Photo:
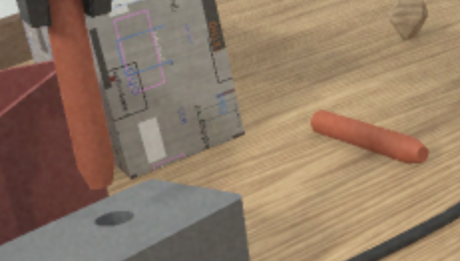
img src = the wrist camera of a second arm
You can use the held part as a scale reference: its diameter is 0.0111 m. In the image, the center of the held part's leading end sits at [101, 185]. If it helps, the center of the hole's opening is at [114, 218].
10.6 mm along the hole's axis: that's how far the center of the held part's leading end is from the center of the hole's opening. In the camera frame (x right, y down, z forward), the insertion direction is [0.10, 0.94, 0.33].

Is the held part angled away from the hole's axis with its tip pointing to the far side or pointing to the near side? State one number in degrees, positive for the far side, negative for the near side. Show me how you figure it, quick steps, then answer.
If it were straight, the held part would be seen about 73° from end-on
It's seen about 75° from end-on
Its rear end leans 75 - 73 = 2° to the far side, so its tip points to the near side
Answer: -2

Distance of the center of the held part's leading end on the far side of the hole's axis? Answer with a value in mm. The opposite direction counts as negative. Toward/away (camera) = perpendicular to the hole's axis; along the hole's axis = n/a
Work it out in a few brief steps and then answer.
Tip at [101, 185], hole at [114, 218]
Gap along the axis ≈ 10.6 mm
Pushed straight in, it lands at [107, 218]
Its miss has a component of 0.9 px to the far side
Scale that way ≈ 1.14 px/mm
Offset = 0.9 / 1.14 = 0.8 mm
Answer: 0.8

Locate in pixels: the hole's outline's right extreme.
[134, 214]

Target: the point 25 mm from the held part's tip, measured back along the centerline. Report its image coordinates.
[82, 102]

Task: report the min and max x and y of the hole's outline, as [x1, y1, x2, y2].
[94, 210, 134, 226]

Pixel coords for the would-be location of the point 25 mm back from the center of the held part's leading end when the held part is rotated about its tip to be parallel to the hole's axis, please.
[86, 102]
